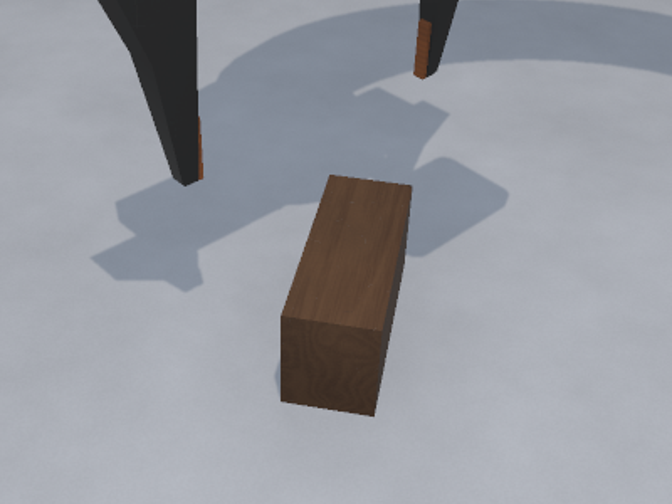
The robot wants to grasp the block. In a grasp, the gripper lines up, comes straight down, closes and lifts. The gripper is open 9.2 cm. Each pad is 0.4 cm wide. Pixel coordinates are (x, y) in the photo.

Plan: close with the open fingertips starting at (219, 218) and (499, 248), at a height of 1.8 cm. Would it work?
Yes
